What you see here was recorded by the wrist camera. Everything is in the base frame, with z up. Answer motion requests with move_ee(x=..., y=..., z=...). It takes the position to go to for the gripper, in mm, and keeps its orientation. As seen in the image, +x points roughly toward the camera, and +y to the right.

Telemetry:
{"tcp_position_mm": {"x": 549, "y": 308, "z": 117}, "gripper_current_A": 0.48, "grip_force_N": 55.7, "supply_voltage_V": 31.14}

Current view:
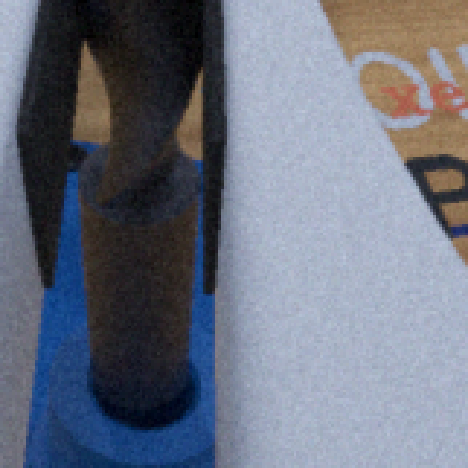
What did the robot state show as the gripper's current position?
{"x": 549, "y": 308, "z": 117}
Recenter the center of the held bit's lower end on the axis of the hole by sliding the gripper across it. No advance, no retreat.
move_ee(x=550, y=309, z=117)
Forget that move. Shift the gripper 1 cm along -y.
move_ee(x=549, y=298, z=117)
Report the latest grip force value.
55.7 N
